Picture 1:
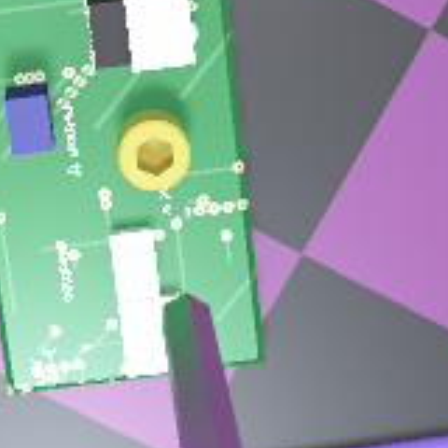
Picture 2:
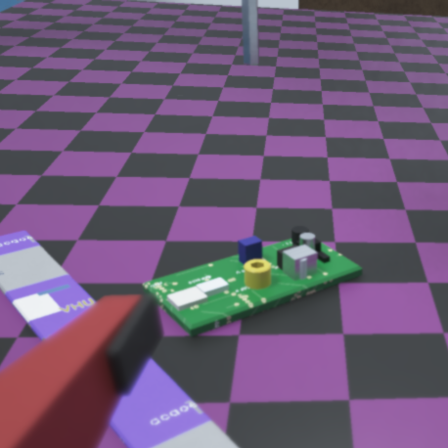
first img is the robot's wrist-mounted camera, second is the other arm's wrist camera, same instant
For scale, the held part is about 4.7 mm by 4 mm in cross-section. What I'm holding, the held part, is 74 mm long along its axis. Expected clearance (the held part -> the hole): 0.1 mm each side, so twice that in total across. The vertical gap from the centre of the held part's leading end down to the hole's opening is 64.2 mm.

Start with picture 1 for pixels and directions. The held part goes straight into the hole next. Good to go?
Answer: No. Roll the held part 8.4 degrees anticlockwise, as seen from its tail end. Then guide it straight in.
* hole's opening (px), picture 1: (154, 156)
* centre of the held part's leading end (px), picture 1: (185, 316)
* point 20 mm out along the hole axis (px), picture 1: (162, 197)
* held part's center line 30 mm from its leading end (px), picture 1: (208, 435)
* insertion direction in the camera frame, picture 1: [0.00, -0.33, 0.95]
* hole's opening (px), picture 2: (257, 265)
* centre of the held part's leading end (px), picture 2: (251, 63)
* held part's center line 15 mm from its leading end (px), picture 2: (249, 7)
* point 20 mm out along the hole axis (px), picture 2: (255, 208)
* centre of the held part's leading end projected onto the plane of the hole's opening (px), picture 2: (257, 265)
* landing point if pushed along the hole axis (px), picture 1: (154, 156)
